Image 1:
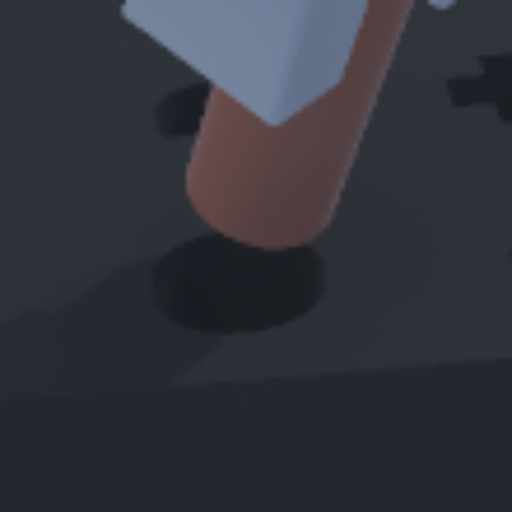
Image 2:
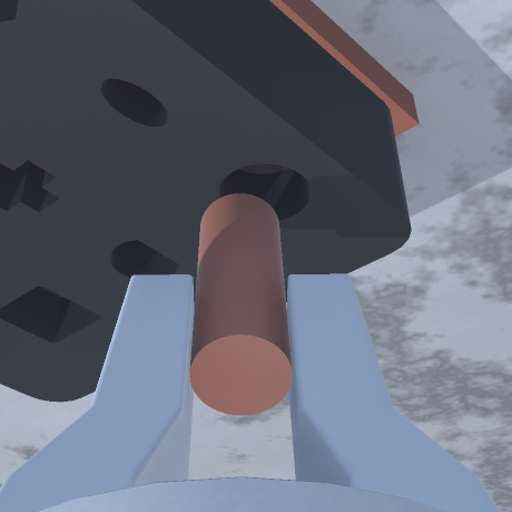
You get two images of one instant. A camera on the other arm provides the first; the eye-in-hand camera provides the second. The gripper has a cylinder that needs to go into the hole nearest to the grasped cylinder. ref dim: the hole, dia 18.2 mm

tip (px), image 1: [259, 191]
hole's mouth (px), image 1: [237, 280]
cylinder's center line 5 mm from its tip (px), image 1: [271, 156]
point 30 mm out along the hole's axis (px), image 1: [216, 9]
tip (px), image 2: [239, 227]
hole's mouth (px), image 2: [264, 194]
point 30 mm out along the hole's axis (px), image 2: [267, 334]
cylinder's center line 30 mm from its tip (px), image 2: [240, 332]
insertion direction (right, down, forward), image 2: [0.02, -0.71, 0.71]
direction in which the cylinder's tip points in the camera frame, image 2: [0.01, -0.40, 0.92]
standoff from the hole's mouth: 7.8 mm
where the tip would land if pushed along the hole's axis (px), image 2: [239, 195]
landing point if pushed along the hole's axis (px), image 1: [264, 257]
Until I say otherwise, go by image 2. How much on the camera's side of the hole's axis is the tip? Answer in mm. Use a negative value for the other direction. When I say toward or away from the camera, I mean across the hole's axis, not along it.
-0.3
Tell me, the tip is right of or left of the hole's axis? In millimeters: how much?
left, 4.7 mm
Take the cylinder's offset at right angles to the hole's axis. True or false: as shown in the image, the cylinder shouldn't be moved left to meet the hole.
True
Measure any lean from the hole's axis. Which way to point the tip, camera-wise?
Toward the camera.
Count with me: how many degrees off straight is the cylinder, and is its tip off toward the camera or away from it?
21.6 degrees, away from the camera.
